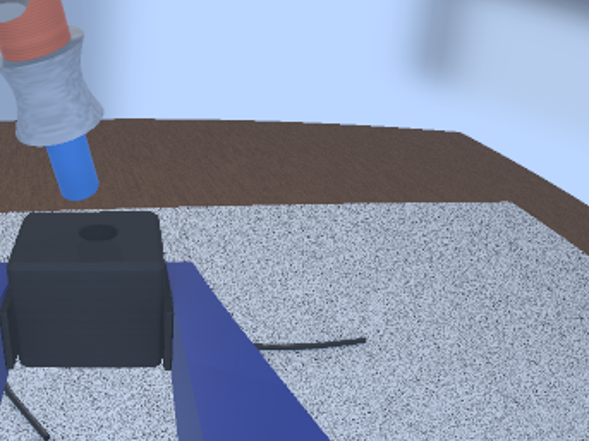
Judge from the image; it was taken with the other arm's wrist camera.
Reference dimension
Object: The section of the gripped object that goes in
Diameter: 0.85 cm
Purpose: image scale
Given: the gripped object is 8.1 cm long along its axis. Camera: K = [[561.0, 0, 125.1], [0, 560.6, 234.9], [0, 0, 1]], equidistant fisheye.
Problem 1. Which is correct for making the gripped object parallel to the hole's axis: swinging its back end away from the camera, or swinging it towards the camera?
Away

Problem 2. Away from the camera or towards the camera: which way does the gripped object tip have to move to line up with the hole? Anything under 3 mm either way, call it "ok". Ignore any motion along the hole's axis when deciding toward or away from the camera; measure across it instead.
ok

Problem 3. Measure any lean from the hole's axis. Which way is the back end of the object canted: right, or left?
It's canted left.

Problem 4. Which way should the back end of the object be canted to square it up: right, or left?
It should be canted right.

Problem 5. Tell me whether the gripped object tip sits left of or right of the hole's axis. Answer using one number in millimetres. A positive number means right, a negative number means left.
-3.6

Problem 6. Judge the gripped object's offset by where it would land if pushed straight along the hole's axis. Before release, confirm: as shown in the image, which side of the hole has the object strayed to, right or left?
Left

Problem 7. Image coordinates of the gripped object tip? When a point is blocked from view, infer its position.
[80, 189]

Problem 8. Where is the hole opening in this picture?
[98, 231]

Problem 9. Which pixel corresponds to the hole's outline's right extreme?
[117, 230]

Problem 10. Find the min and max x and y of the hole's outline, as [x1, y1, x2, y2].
[78, 223, 117, 240]

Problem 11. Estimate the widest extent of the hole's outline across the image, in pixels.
39 px

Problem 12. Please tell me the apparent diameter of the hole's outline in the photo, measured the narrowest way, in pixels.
17 px

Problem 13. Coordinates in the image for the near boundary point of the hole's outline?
[99, 240]

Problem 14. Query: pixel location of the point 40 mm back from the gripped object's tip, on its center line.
[28, 18]

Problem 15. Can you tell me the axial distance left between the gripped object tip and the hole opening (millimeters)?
10.0 mm

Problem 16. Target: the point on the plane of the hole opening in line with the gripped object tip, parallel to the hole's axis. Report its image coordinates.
[82, 230]
